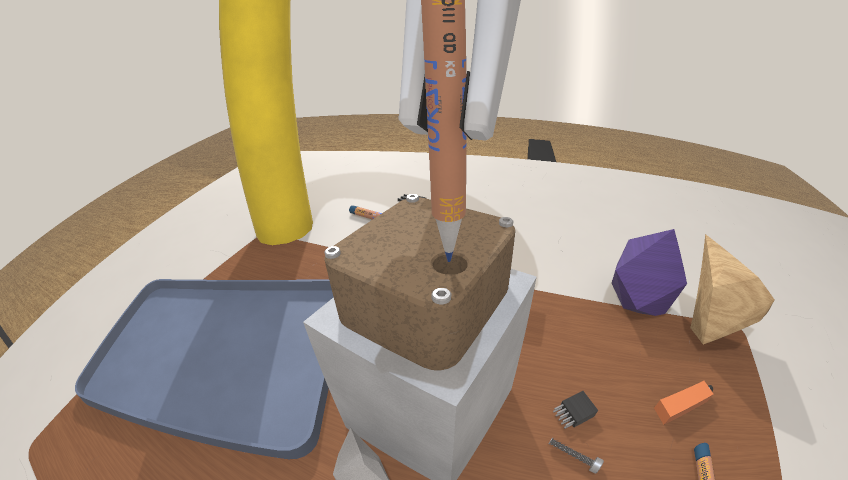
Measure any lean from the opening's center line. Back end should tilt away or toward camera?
away
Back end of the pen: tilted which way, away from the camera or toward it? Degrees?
Toward the camera, 6°
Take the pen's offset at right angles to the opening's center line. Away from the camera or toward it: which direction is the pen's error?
Toward the camera.
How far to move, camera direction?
2 mm away from the camera.
